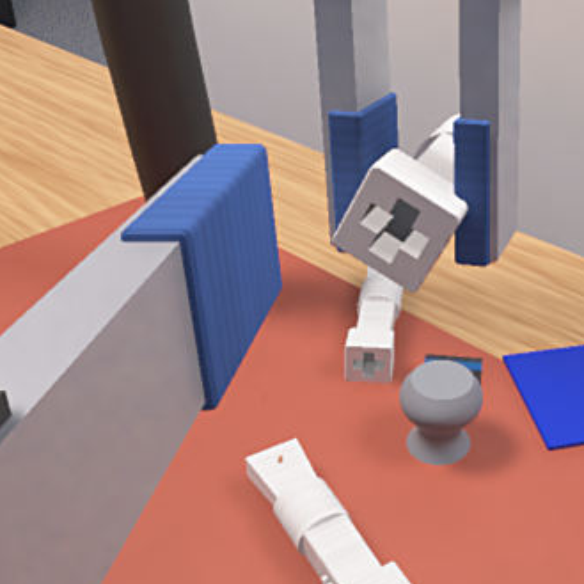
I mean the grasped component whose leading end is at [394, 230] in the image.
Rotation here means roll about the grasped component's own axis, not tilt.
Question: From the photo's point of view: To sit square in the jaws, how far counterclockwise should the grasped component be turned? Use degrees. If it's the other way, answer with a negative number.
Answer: 29.8

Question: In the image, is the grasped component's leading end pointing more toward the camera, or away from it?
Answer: Toward

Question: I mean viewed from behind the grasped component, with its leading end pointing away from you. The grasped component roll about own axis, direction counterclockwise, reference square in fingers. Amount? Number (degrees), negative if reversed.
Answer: 29.8

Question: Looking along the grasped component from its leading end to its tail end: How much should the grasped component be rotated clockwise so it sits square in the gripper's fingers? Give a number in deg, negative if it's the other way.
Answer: -29.8

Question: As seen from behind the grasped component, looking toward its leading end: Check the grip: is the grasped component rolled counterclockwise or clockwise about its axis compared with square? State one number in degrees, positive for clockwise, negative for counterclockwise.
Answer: -29.8
